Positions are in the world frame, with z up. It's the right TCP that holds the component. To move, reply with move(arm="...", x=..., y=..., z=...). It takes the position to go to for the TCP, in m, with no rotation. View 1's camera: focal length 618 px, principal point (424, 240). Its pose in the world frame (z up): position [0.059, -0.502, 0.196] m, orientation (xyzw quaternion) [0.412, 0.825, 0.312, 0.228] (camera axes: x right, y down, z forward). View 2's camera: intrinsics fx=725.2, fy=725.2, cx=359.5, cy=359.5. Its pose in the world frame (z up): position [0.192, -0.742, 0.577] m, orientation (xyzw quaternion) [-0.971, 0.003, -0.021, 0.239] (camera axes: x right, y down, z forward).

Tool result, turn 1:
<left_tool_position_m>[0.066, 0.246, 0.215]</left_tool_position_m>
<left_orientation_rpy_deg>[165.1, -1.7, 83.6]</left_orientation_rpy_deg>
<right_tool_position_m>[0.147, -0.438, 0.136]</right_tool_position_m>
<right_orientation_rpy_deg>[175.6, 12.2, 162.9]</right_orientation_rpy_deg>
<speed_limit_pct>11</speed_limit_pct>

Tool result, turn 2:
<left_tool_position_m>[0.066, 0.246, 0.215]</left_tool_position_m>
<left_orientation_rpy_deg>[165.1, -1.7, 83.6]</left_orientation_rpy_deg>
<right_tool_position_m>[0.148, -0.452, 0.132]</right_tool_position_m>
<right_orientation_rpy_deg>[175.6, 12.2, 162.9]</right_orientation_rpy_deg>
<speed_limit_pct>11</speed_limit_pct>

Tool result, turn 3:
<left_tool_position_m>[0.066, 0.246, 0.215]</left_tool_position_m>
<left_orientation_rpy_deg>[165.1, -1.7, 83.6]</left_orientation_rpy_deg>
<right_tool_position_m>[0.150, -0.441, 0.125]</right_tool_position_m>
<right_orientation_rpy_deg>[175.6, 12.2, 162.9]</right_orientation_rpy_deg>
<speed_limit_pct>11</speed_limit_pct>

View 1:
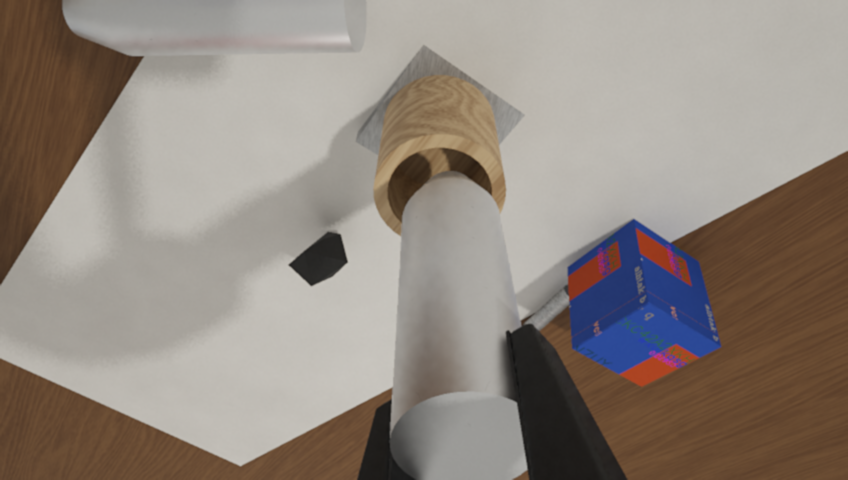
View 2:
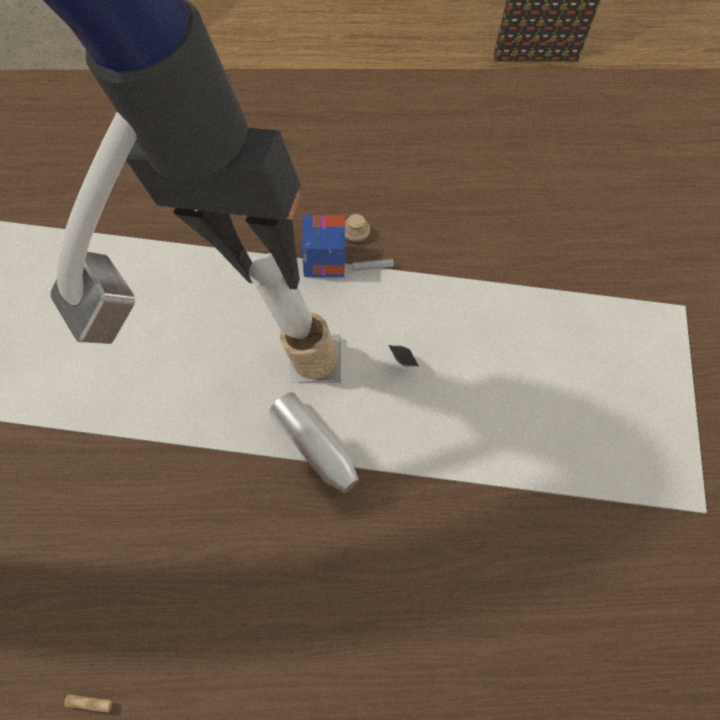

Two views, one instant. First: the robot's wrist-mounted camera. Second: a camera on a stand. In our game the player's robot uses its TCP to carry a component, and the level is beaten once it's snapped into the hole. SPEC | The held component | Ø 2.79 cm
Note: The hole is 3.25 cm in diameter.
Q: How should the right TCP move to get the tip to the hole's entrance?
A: move(arm="right", x=0.153, y=-0.443, z=0.124)
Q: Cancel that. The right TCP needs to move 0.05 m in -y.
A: move(arm="right", x=0.150, y=-0.491, z=0.125)
